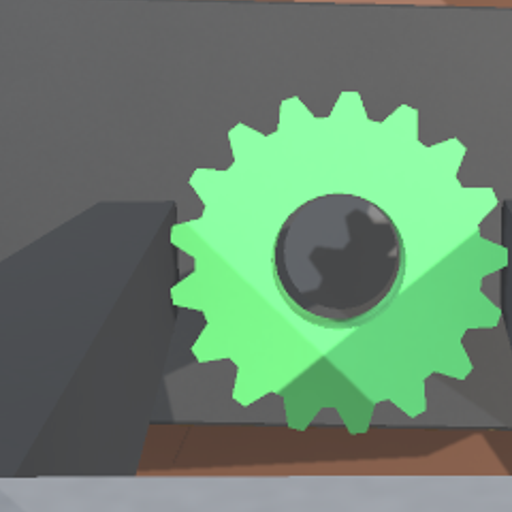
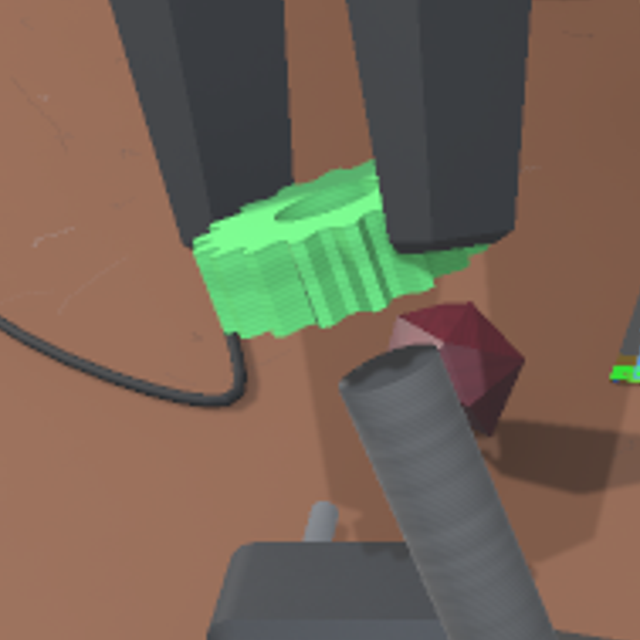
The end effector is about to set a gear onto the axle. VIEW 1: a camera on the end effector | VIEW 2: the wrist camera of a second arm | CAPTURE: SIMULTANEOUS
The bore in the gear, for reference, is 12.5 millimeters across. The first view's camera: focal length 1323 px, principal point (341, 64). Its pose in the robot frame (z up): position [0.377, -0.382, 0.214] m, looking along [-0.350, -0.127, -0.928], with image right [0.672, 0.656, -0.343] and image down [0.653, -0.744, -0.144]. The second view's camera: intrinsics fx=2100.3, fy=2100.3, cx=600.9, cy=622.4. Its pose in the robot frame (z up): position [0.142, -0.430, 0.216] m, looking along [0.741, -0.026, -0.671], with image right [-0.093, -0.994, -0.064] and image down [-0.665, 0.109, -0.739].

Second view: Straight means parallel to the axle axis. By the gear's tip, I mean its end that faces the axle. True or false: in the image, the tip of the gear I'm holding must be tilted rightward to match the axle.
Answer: True

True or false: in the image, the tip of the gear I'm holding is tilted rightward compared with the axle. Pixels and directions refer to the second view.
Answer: False
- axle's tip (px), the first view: (340, 251)
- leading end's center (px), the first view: (337, 255)
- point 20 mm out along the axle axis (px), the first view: (347, 250)
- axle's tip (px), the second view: (387, 367)
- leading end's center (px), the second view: (357, 280)
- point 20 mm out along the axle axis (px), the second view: (318, 204)
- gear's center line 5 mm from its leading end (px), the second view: (341, 238)
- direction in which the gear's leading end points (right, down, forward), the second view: [0.29, 0.87, 0.41]
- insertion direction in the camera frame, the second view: [0.34, 0.84, 0.43]
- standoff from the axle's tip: 11 mm
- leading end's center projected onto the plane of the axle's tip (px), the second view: (393, 366)
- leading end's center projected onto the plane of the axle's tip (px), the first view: (334, 255)
